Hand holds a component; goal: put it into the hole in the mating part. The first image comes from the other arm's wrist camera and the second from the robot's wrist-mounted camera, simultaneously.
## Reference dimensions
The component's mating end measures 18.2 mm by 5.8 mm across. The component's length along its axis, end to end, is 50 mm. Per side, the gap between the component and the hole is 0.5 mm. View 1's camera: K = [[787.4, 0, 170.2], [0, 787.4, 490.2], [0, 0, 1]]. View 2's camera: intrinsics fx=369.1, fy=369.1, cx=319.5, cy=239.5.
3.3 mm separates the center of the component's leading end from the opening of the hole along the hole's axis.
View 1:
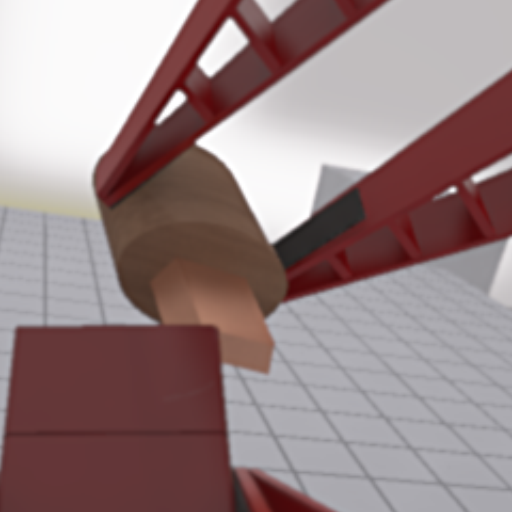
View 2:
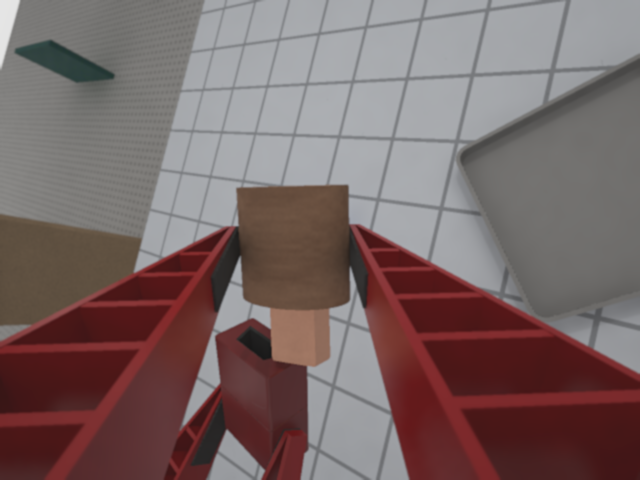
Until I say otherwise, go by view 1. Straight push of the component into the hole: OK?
No. Tilt the component's tail end 9.9° right and 6.6° towards the camera, pivoting on its leading end. Roll it 24.2° clockwise, as seen from its tail end. Move the component 18 mm left and 2 mm towards the camera. Then guide it straight in.
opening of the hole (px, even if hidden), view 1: (118,361)
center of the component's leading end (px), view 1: (231,350)
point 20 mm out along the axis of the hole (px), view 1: (119,273)
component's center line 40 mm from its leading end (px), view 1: (179,218)
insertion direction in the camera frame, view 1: [0.03, 0.83, -0.56]
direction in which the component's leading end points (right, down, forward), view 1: [0.20, 0.74, -0.64]
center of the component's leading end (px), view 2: (297,359)
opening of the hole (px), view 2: (259,343)
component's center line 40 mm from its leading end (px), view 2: (292,222)
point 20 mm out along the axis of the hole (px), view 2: (255,289)
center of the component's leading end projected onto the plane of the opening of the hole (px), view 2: (298,368)
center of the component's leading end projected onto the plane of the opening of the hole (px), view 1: (233,366)
